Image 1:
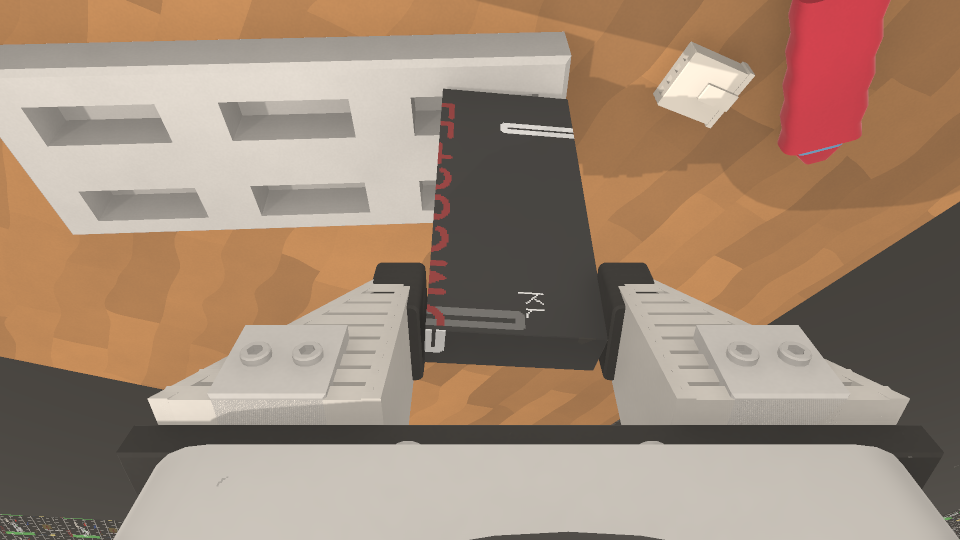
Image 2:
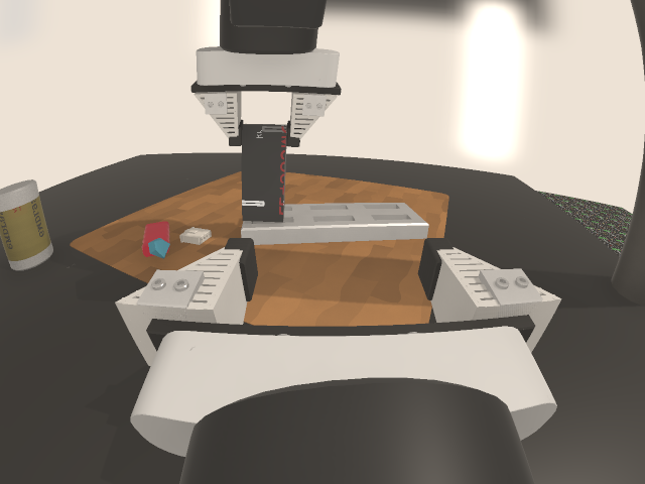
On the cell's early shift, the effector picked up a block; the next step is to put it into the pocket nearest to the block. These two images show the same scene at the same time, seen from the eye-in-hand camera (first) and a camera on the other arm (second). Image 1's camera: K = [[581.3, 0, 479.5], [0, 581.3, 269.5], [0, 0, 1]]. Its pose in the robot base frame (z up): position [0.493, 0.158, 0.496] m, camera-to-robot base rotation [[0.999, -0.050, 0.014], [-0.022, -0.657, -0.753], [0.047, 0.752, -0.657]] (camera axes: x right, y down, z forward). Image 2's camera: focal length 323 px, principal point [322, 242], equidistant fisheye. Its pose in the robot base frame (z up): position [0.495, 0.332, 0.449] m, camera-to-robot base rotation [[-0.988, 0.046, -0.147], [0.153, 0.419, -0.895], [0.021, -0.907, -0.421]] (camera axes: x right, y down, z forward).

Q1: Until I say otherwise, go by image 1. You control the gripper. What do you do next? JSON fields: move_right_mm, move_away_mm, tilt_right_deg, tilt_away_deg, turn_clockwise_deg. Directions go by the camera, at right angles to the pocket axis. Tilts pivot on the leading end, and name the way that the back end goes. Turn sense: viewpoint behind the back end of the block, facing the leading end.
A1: {"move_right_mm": -8.6, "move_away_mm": 1.8, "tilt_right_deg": 3, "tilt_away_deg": -1, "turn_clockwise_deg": -6}

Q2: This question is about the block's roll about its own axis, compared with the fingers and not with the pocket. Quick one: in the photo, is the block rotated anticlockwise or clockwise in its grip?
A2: It's rotated clockwise in its grip.

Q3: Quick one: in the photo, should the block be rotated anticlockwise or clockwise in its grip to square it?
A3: It should be rotated anticlockwise in its grip.
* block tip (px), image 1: [503, 111]
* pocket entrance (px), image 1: [475, 115]
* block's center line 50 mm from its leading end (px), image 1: [508, 230]
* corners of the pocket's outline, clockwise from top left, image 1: [410, 97], [538, 93], [535, 132], [414, 135]
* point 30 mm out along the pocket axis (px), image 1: [479, 178]
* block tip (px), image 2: [263, 219]
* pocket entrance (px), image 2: [272, 220]
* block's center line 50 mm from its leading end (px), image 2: [264, 164]
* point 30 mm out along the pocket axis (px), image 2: [271, 188]
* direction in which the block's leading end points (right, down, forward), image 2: [-0.07, 0.91, 0.40]
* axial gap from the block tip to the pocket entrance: 2.3 mm
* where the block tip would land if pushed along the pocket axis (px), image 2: [263, 221]
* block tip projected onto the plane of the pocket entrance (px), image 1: [502, 107]
